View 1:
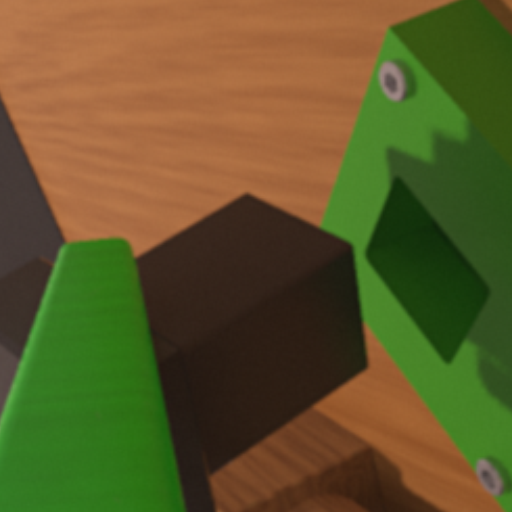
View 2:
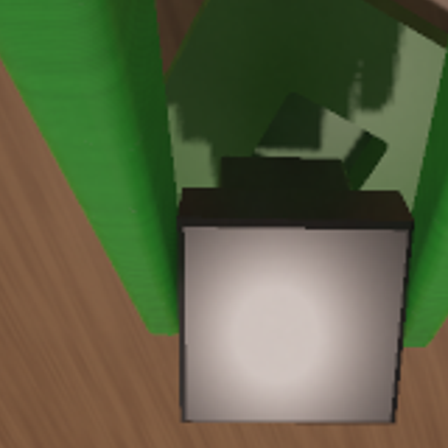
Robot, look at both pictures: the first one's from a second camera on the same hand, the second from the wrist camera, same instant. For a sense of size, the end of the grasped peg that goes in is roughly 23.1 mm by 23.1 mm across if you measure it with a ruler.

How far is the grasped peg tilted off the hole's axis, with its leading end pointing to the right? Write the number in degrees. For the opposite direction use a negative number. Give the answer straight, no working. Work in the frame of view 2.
-3
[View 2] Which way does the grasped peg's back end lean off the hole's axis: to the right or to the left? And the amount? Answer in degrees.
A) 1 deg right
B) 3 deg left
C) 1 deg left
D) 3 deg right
D
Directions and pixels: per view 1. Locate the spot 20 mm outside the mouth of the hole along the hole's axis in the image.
(314, 321)
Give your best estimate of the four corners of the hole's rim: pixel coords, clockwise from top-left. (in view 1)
(396, 172), (492, 290), (448, 368), (362, 255)
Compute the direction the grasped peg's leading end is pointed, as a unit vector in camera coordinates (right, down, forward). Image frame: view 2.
[-0.04, -0.42, 0.91]
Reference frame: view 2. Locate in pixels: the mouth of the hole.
(311, 164)
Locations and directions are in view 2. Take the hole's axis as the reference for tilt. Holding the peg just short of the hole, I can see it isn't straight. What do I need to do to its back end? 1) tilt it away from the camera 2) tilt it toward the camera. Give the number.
1
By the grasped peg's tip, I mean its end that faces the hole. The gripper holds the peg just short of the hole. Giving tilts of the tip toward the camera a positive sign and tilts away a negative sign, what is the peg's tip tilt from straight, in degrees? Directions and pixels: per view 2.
-8°
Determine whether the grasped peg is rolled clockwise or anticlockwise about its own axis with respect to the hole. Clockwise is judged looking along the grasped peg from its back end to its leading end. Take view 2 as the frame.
Anticlockwise
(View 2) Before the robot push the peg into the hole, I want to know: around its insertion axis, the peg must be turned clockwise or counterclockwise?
Clockwise
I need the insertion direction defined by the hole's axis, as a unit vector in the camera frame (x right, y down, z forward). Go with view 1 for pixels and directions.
[0.89, -0.36, 0.28]
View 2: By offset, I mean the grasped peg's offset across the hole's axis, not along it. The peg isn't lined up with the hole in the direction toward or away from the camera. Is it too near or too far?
Too far
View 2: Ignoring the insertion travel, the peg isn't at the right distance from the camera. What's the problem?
It's too far from the camera.
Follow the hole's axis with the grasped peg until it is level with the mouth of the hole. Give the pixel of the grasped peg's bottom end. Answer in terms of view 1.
(411, 231)
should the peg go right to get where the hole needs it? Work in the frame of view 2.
yes
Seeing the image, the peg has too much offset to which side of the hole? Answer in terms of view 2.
The left
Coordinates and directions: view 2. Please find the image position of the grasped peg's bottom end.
(279, 215)
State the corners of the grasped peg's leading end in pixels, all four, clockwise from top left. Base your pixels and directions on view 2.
(222, 159), (339, 161), (333, 269), (222, 267)
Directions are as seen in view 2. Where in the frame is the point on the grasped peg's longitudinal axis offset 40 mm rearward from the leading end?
(289, 304)
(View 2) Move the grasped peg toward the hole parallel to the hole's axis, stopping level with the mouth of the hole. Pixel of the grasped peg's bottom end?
(280, 172)
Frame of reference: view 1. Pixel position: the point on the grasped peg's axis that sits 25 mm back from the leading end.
(179, 359)
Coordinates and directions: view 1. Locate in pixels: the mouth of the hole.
(422, 271)
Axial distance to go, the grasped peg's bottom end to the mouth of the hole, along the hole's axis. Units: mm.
18.7 mm
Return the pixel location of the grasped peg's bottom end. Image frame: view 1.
(309, 277)
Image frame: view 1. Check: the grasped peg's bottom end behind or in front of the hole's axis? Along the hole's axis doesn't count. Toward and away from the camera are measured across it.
In front
